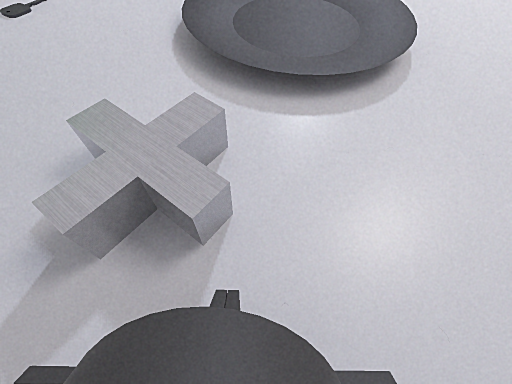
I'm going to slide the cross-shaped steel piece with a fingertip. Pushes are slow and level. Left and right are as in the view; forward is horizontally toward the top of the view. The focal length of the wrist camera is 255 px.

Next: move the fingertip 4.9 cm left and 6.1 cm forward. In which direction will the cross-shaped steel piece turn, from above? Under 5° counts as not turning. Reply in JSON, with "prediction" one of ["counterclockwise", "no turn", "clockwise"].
{"prediction": "no turn"}

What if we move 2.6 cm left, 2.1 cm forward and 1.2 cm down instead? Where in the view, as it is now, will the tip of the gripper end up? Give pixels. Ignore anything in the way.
(183, 262)
